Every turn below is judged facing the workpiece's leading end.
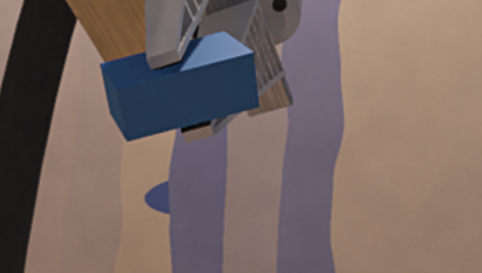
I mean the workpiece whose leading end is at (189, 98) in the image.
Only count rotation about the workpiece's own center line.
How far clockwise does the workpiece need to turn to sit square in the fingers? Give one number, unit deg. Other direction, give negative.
-15

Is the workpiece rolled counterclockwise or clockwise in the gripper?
Clockwise
